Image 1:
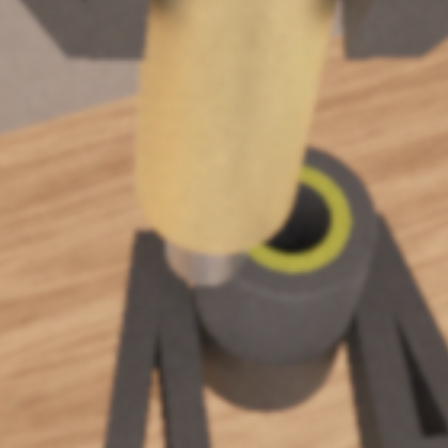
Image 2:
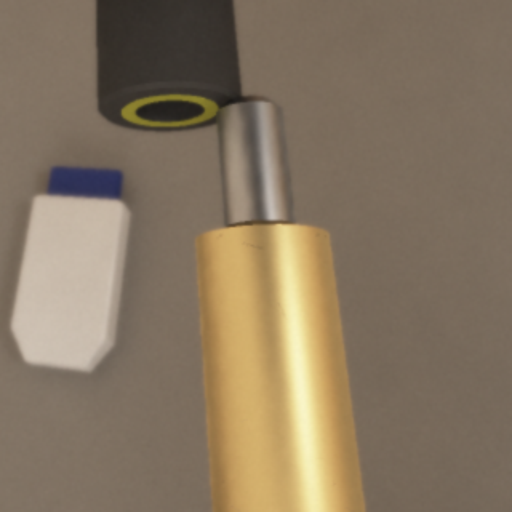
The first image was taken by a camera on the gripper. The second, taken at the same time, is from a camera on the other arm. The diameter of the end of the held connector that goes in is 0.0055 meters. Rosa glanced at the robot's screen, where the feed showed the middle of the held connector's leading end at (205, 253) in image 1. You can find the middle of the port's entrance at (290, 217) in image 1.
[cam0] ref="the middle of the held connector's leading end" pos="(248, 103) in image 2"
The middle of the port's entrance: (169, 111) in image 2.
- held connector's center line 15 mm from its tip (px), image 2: (266, 291)
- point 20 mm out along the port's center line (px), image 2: (183, 363)
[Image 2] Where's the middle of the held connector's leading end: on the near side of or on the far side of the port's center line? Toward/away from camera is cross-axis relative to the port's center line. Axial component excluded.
near side
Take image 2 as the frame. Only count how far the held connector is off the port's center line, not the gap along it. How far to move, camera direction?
1 mm away from the camera.
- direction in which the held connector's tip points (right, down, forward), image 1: [0.00, 0.50, 0.87]
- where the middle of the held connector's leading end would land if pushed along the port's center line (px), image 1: (205, 254)
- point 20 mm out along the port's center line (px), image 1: (323, 72)
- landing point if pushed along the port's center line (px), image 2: (248, 101)
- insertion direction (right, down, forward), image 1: [0.00, 0.50, 0.87]
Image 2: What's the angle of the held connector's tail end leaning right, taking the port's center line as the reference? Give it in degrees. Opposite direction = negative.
0
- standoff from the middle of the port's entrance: 0 mm
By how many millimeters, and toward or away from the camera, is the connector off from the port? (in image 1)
4 mm toward the camera.
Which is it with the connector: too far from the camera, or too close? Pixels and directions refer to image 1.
Too close to the camera, 4 mm.
